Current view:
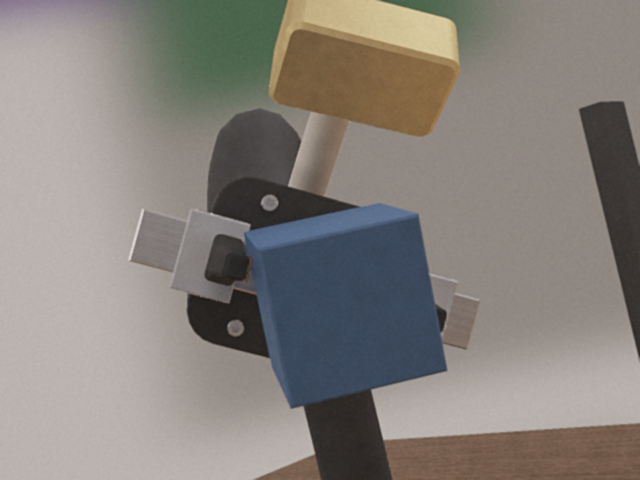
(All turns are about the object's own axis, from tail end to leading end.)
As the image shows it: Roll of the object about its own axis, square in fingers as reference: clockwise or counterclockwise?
Counterclockwise
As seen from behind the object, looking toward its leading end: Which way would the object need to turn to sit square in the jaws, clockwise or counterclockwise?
Counterclockwise
